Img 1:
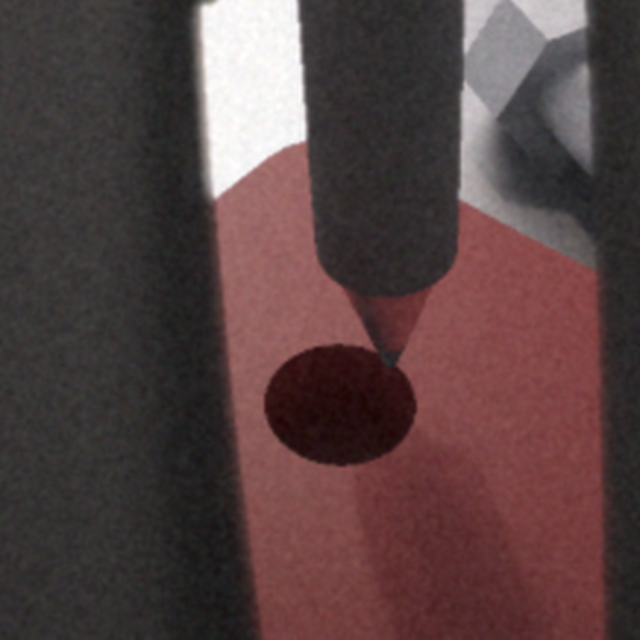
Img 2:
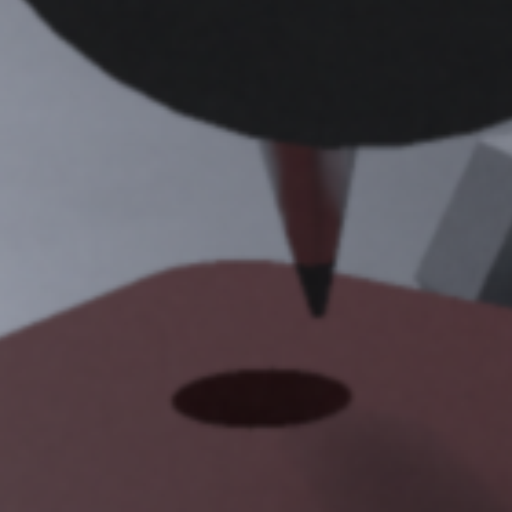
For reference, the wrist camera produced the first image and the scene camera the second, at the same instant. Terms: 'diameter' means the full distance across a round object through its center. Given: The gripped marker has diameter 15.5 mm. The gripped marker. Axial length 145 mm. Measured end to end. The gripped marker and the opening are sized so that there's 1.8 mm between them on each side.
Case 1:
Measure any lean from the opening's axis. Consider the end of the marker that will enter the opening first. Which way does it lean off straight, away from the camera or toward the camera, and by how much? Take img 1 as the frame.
Toward the camera, 4°
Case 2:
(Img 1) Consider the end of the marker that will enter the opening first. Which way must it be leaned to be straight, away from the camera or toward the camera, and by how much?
Away from the camera, 4°
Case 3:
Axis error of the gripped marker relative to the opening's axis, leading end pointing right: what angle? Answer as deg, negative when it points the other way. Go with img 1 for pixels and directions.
2
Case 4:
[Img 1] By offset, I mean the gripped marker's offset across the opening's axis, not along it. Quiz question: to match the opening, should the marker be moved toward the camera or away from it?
Toward it
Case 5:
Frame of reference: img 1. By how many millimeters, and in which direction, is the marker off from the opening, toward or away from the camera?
1.9 mm away from the camera
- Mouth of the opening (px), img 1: (340, 403)
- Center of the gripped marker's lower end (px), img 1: (390, 362)
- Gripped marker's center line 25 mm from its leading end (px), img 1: (386, 240)
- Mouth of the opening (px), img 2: (261, 398)
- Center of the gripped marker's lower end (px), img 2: (318, 315)
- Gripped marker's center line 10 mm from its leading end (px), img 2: (313, 222)
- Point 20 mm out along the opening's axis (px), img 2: (257, 214)
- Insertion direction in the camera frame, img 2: [0.05, 0.91, 0.42]
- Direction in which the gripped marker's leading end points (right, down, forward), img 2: [0.08, 0.93, 0.35]
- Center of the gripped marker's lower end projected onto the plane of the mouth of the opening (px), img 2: (319, 390)
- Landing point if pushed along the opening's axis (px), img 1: (389, 392)
